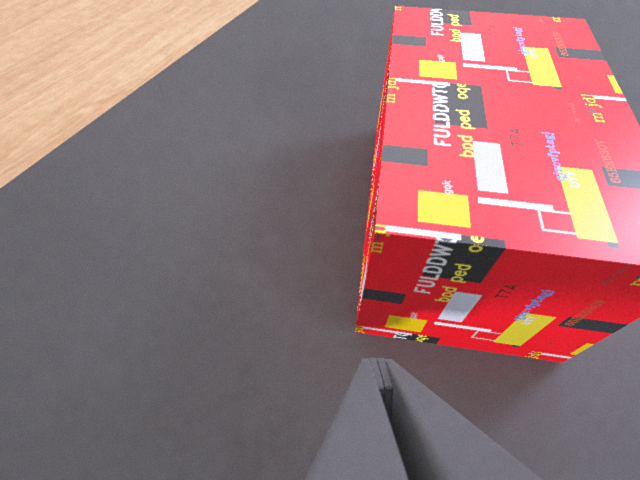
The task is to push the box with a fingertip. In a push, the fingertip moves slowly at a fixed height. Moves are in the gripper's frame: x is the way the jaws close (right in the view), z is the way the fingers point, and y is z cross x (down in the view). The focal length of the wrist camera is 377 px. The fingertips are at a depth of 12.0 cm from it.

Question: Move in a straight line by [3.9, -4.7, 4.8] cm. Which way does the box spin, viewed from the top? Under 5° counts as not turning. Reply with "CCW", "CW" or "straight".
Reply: straight

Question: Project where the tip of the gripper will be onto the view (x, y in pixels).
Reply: [455, 217]

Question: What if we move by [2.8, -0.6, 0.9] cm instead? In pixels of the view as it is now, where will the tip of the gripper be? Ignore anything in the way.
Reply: [453, 351]

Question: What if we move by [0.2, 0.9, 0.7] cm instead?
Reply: [376, 395]

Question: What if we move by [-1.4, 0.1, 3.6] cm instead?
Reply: [330, 336]

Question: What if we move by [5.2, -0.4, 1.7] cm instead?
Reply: [513, 348]

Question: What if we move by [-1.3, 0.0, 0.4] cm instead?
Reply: [335, 375]

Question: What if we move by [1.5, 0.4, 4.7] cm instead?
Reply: [395, 331]

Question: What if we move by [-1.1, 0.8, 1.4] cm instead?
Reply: [337, 379]

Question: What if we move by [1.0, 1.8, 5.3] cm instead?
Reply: [379, 355]
